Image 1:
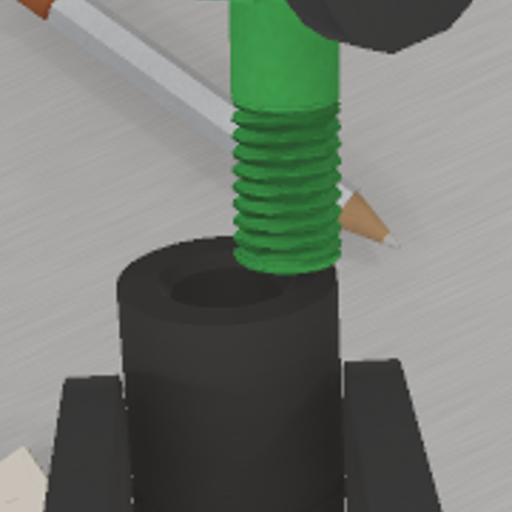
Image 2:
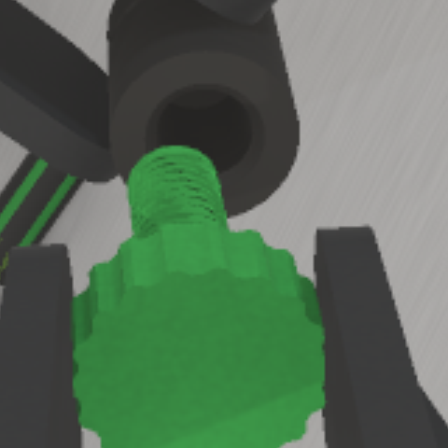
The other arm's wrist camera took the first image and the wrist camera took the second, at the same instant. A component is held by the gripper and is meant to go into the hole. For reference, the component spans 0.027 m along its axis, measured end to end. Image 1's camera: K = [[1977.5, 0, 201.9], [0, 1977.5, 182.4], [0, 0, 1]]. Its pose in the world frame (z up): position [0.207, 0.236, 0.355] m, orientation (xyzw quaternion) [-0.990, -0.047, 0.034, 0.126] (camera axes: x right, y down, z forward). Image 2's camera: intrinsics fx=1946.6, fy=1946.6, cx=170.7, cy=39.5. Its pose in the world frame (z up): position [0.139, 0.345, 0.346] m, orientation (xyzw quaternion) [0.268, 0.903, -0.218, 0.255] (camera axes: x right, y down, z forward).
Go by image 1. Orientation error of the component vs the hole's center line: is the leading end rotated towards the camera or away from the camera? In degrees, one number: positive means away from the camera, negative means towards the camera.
-4.3
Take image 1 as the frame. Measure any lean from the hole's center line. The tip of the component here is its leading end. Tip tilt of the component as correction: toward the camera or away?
As correction, the tip should be tilted 4.3° away from the camera.
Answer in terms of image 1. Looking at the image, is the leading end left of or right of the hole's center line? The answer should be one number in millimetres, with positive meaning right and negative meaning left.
4.5
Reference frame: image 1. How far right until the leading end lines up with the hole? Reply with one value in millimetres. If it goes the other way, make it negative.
-4.5
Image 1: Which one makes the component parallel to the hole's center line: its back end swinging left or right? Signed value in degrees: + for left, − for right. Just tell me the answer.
1.8
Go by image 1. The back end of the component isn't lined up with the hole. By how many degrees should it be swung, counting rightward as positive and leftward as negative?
-1.8°
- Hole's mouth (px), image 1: (226, 278)
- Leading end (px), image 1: (288, 257)
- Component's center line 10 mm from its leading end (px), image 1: (286, 124)
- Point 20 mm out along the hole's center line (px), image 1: (211, 13)
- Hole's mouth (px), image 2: (205, 138)
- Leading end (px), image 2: (173, 183)
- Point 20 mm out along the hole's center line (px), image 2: (220, 256)
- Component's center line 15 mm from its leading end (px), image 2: (187, 285)
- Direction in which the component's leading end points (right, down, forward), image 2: [-0.08, -0.46, 0.88]
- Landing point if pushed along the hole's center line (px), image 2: (172, 176)
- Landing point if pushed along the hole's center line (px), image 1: (288, 273)
